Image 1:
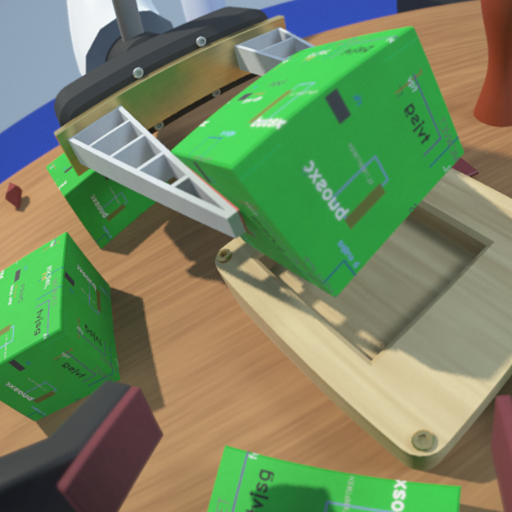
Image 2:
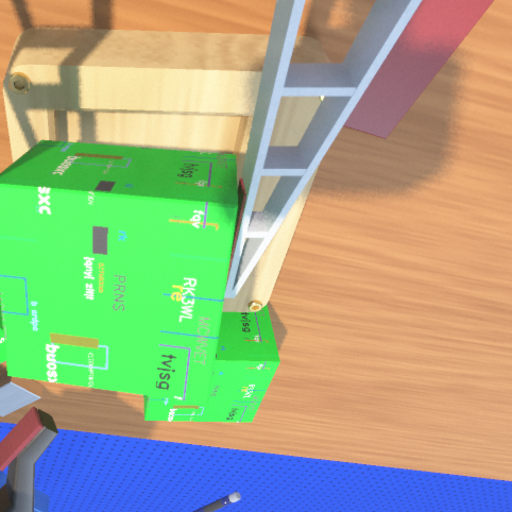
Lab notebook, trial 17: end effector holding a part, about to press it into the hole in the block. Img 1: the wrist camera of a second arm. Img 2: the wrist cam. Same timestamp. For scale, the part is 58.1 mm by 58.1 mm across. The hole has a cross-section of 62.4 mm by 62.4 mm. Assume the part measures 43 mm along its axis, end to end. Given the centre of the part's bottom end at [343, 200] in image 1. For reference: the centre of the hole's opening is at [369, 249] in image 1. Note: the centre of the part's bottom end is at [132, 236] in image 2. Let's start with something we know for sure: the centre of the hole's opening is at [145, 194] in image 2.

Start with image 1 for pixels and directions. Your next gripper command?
Tilt the part's rear end 20° to the right and 8° toward the viewer, pivoting on its leading end. Shift the part 6.2 mm to the right. Then slide it straight in.
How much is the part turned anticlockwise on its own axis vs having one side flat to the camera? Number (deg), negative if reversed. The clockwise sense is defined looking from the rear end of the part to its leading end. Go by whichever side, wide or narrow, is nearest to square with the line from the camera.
24
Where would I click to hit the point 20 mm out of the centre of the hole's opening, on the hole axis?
[364, 210]
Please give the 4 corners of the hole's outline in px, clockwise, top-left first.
[256, 256], [370, 174], [487, 242], [370, 358]
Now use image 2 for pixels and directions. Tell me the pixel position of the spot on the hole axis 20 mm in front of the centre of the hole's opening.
[147, 232]
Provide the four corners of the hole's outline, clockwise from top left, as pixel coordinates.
[53, 113], [249, 119], [216, 257], [62, 254]
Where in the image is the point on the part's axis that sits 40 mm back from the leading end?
[108, 298]
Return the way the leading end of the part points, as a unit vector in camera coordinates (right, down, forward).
[0.18, -0.49, 0.85]
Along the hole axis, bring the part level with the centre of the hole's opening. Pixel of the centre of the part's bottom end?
[131, 186]
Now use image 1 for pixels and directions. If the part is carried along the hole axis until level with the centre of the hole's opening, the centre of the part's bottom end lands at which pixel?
[353, 252]
